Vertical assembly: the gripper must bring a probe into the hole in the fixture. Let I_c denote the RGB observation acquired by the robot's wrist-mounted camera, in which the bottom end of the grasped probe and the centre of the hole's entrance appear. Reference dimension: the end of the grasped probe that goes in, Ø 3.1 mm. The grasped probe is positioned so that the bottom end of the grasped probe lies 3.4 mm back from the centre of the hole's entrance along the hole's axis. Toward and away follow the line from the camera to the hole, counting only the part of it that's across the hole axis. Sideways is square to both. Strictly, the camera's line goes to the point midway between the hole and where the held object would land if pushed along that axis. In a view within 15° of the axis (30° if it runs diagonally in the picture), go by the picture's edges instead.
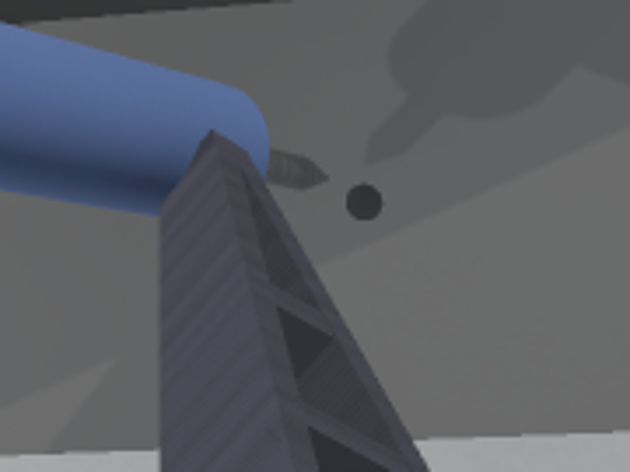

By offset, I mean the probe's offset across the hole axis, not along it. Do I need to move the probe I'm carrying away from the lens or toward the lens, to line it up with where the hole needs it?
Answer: I need to move it away from the lens.
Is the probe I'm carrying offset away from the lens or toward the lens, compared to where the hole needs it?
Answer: It's offset toward the lens.
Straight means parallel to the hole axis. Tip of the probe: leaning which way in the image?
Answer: Right
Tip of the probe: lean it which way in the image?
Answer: Left
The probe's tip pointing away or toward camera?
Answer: away
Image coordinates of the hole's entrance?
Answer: (364, 202)
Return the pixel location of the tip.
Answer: (326, 179)
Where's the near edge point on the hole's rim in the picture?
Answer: (372, 186)
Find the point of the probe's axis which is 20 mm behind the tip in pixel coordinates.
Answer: (211, 153)
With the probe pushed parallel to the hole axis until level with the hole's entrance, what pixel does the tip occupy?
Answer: (331, 170)
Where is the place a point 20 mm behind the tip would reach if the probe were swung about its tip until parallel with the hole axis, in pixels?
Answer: (293, 237)
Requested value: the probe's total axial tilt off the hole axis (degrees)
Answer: 29.0
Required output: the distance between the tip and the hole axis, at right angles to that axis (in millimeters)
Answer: 4
